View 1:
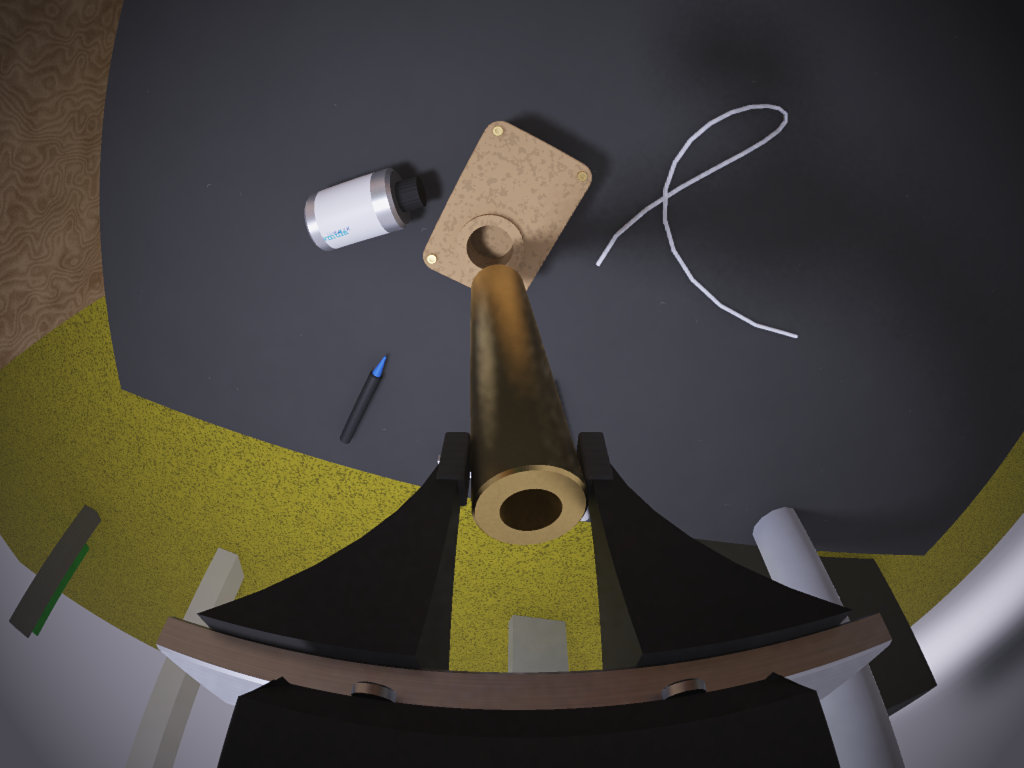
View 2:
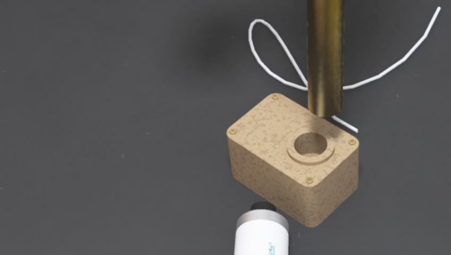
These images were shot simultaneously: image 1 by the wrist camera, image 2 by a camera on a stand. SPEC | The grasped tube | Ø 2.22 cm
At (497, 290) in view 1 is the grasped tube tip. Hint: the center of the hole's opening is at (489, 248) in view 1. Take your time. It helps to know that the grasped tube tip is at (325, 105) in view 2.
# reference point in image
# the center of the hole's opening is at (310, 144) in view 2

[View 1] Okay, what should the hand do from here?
Tilt the grasped tube's rear end 5 degrees to the left, pivoting on its leading end. Shift the grasped tube 6.7 mm to the left and 8.3 mm toward the viewer. Then slide it straight in.
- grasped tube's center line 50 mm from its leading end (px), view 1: (505, 343)
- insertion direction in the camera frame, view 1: [0.00, -0.53, 0.85]
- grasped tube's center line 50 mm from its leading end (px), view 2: (325, 42)
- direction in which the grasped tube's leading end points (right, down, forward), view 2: [0.07, 0.75, 0.66]
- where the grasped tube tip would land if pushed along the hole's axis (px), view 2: (325, 140)
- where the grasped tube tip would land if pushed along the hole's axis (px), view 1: (500, 266)

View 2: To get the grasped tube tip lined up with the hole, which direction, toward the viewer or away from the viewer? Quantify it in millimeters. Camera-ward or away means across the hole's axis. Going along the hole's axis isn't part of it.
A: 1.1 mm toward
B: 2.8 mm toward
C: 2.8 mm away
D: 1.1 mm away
B

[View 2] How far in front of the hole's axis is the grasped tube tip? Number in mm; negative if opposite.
-2.8
